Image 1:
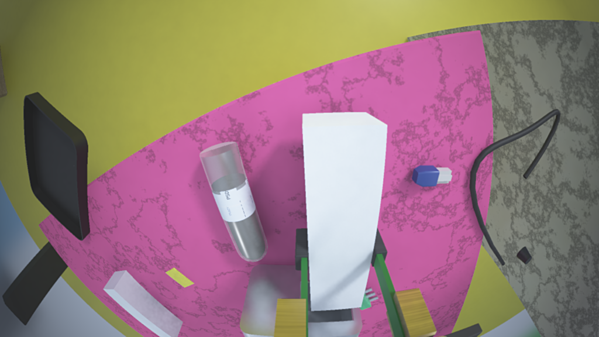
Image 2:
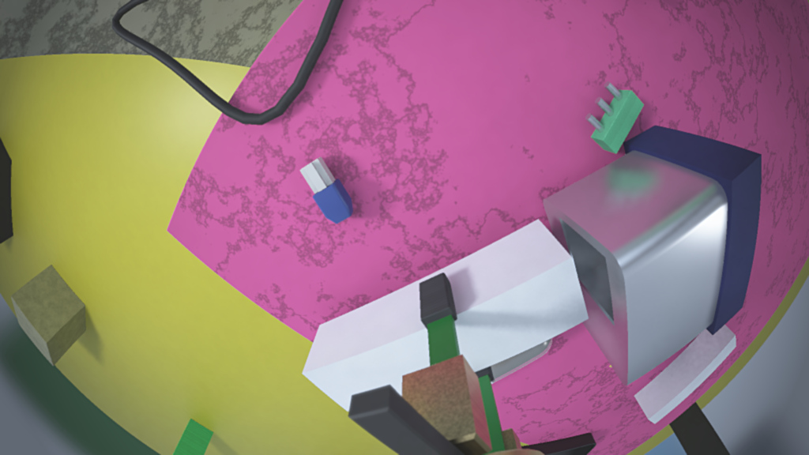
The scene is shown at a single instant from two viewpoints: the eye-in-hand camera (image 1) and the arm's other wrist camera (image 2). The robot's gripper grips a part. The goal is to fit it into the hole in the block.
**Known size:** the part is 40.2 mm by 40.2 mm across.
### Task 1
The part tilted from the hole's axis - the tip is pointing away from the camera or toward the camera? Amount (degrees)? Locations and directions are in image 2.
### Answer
toward, 3°
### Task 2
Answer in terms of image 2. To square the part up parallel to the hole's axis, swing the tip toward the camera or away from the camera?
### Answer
away
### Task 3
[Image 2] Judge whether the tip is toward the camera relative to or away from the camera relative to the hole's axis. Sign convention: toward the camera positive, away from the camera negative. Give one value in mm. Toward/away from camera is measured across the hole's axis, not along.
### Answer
2.3
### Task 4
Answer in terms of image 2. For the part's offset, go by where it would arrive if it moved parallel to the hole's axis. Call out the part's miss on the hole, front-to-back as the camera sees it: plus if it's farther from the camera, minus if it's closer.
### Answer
-2.3 mm
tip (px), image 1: [334, 290]
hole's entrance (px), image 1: [325, 300]
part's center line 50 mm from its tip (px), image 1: [336, 249]
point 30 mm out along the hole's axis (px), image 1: [327, 281]
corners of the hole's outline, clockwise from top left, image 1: [301, 282], [346, 280], [352, 319], [300, 321]
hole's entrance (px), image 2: [588, 270]
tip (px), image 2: [564, 267]
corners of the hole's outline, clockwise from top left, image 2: [560, 219], [604, 258], [613, 323], [576, 278]
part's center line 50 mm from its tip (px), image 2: [475, 312]
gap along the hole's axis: 11.2 mm
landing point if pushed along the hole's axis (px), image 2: [582, 257]
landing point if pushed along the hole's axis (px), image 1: [333, 297]
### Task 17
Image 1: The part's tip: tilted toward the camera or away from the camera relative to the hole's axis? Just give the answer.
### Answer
toward
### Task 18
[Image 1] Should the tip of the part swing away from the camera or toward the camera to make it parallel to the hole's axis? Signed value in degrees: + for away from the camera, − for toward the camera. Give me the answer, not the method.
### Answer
2
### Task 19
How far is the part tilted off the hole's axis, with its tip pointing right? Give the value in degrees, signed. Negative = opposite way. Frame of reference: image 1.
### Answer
3
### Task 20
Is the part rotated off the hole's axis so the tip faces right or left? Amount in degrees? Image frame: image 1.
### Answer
right, 3°
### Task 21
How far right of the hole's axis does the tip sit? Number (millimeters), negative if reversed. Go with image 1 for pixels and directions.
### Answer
6.2
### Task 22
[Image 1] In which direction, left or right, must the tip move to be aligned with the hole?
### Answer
left
